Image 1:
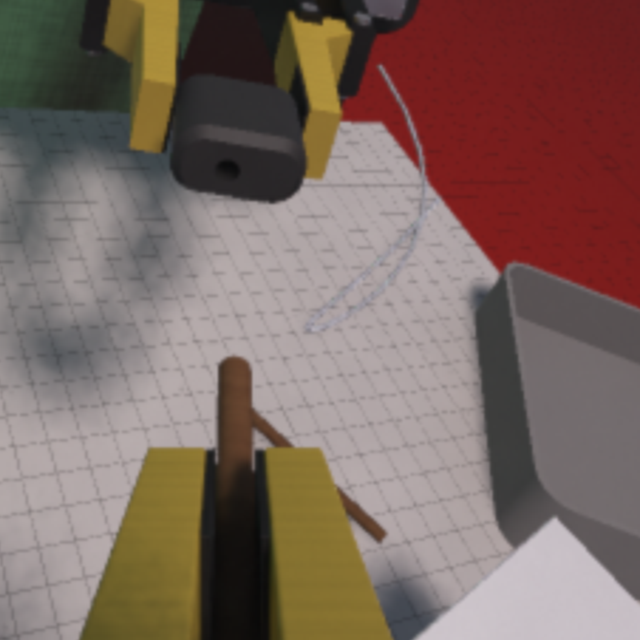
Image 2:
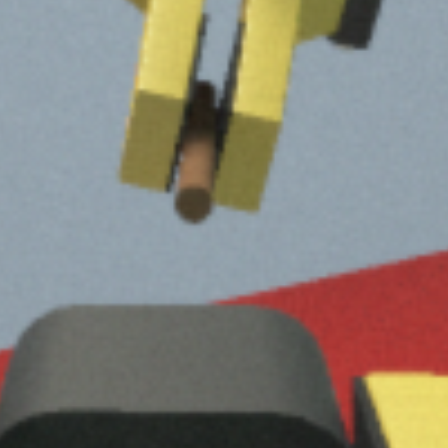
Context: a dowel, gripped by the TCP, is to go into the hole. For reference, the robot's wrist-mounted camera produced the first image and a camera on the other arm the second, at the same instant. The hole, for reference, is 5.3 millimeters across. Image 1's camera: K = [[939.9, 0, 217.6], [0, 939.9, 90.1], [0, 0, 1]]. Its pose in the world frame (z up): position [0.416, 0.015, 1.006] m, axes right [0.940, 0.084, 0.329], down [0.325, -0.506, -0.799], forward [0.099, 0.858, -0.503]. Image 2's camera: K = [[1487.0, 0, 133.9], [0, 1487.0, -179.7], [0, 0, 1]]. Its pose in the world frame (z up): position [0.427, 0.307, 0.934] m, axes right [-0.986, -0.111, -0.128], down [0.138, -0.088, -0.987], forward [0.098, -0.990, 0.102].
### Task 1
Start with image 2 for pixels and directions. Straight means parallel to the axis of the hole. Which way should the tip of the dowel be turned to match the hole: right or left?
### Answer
Right

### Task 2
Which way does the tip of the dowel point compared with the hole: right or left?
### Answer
Left

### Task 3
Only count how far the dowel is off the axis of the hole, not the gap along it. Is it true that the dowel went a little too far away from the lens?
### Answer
No

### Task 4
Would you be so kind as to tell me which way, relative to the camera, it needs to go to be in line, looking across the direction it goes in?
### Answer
Away from the camera

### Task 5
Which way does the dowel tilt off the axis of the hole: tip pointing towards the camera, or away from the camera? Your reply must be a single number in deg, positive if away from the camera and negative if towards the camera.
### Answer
2

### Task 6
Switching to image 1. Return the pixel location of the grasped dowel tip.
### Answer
(234, 369)

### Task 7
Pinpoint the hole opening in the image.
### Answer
(227, 170)

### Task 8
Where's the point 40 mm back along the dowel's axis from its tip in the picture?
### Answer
(235, 619)

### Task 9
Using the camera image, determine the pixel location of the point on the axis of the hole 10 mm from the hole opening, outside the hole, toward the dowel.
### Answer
(228, 197)

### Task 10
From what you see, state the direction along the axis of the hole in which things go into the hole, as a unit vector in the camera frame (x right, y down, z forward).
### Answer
[-0.02, -0.45, 0.89]

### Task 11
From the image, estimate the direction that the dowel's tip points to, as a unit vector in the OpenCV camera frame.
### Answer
[0.01, -0.41, 0.91]

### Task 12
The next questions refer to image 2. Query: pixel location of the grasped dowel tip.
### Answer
(194, 204)

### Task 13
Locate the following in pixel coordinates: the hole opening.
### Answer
(194, 394)

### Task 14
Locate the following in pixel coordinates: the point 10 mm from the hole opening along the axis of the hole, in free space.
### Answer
(192, 353)

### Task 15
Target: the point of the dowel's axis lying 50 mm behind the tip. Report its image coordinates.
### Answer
(201, 113)

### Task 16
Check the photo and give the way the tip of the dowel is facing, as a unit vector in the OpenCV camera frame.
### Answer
[-0.07, 0.04, -1.00]

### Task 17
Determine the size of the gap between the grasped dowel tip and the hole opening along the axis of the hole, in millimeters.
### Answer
58.8 mm

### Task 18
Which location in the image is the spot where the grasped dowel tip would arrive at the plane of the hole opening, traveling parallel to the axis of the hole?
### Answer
(206, 375)

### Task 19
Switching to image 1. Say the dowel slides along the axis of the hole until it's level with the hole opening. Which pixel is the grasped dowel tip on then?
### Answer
(223, 163)

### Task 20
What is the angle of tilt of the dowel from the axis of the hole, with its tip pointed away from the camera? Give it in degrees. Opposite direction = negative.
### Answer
3

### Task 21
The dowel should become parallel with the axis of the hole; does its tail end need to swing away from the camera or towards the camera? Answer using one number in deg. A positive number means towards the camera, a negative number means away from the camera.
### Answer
-3
